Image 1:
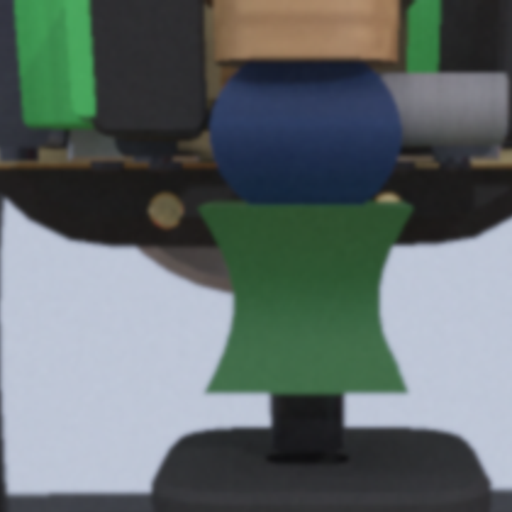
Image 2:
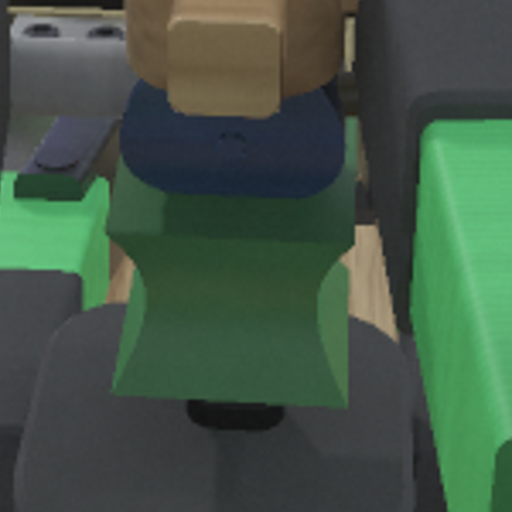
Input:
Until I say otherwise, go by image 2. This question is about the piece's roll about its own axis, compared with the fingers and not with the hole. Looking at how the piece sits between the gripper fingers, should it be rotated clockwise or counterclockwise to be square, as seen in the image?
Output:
Counterclockwise
